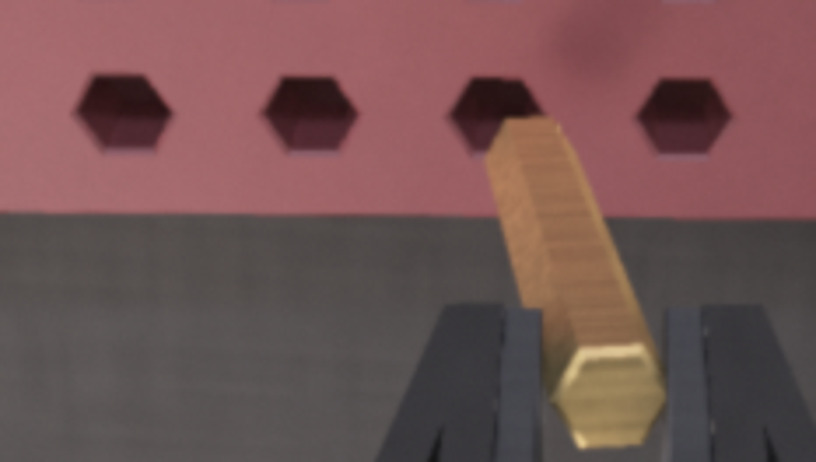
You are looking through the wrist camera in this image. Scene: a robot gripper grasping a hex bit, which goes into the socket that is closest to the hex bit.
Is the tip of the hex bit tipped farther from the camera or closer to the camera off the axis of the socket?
Farther

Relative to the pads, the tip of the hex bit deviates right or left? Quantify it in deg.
Left, 8°

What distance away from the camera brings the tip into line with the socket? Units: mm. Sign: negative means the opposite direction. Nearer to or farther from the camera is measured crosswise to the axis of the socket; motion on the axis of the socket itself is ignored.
0.3

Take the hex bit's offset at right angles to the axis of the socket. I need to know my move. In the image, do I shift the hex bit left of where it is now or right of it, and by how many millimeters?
Left of it, 3.0 mm

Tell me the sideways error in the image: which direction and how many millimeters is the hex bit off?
Right, 3.0 mm

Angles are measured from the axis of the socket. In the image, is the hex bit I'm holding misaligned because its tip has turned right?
No

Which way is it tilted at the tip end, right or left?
left

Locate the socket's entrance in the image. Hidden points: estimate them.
(497, 117)

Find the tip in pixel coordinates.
(529, 155)

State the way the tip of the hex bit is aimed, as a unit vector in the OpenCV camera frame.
[-0.13, -0.39, 0.91]

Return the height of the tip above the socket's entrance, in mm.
6.7 mm

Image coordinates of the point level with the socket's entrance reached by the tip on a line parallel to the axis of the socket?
(532, 117)

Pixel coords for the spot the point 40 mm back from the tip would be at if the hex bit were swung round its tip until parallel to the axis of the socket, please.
(511, 445)
